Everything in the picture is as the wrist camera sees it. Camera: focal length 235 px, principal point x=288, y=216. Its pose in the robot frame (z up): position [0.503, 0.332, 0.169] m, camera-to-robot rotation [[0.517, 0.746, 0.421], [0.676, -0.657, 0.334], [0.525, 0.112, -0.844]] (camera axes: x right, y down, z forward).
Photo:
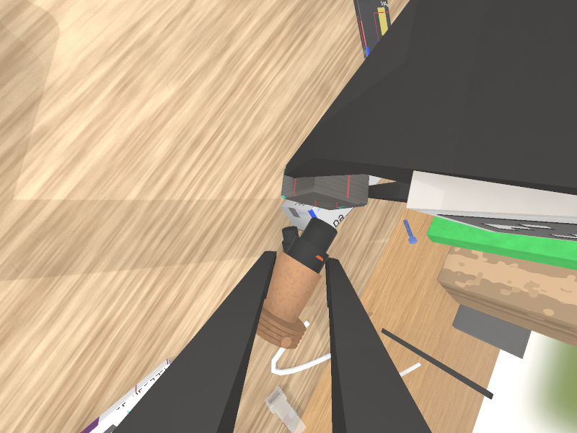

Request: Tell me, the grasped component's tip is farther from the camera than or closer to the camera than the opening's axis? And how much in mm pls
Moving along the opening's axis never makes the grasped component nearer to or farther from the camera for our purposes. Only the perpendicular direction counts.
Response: Hard to tell from this view: probably between 1.0 mm closer and 10.0 mm farther. I'd look again from closer, or from another side.
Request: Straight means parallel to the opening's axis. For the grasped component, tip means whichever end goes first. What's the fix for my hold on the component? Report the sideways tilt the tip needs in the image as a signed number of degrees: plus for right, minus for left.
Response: -24.6°
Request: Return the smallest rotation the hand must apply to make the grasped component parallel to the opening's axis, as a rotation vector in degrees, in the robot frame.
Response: [-13, -6, 21]
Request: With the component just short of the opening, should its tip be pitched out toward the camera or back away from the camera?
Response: Out toward the camera
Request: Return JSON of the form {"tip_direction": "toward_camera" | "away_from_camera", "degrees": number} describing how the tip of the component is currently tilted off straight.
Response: {"tip_direction": "away_from_camera", "degrees": 4.4}
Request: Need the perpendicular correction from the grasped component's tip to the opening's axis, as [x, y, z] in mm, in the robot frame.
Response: [-1.2, -0.8, 0.7]
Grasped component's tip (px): x=324, y=224
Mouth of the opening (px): x=325, y=203
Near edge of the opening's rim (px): x=325, y=200
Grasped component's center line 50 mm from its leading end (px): x=274, y=310
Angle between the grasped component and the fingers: 56.3 degrees
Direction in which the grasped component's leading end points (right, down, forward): [0.52, -0.84, 0.13]
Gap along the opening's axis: 10.7 mm
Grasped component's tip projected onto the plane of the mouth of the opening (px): x=326, y=204
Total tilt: 25.0 degrees
